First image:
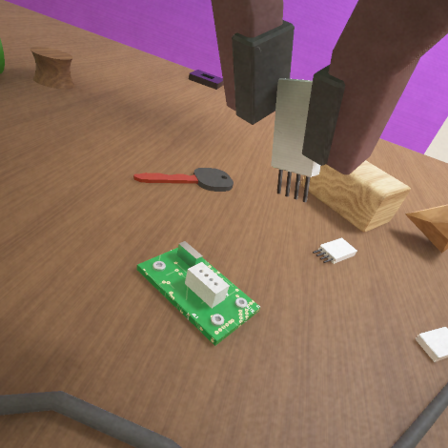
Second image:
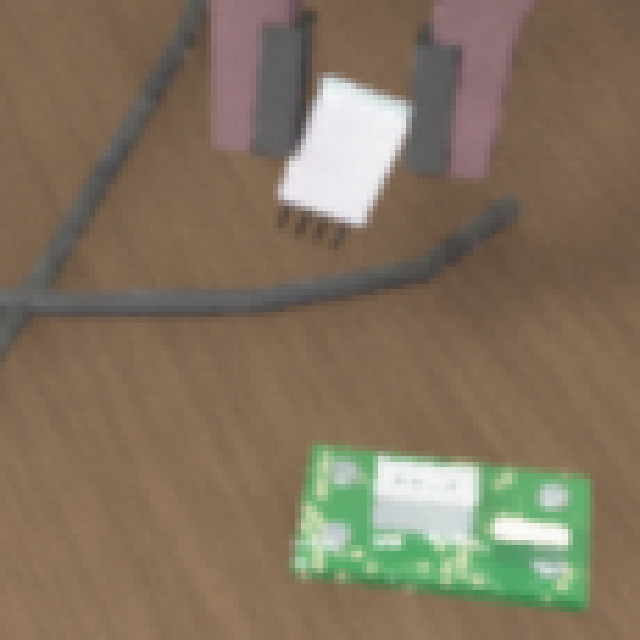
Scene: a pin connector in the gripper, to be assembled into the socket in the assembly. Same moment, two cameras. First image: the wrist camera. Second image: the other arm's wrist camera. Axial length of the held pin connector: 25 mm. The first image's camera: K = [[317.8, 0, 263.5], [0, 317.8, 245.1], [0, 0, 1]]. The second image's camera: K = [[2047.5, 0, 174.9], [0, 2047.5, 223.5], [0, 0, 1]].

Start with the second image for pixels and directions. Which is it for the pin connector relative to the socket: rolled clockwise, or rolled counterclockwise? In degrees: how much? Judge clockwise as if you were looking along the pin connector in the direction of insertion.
1 deg clockwise
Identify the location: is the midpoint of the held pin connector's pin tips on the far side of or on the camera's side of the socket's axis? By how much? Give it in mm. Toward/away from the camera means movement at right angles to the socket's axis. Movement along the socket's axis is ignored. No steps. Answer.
2.7 mm to the far side
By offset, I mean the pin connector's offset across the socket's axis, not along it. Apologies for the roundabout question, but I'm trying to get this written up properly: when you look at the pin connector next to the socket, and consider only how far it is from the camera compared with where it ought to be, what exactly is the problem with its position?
It's too far from the camera
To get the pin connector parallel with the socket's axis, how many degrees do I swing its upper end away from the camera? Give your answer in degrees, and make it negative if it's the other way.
0
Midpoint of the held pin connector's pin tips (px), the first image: x=291, y=197
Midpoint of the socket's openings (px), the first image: x=208, y=277
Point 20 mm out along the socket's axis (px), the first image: x=220, y=232
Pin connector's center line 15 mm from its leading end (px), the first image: x=298, y=132
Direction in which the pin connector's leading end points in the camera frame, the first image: [-0.07, 0.88, 0.47]
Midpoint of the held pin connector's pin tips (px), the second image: x=307, y=237
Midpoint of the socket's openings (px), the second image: x=426, y=482
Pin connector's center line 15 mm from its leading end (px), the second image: x=342, y=158
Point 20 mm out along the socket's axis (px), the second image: x=435, y=390
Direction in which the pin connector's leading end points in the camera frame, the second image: [-0.25, 0.68, 0.69]
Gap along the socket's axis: 44.8 mm
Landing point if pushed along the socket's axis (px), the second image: x=299, y=458
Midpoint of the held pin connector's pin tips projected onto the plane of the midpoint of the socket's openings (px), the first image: x=244, y=313
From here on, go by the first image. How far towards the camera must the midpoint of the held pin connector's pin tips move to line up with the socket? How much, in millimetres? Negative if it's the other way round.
-11.1
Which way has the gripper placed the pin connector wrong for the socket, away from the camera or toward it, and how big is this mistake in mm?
Toward the camera, 11.1 mm.
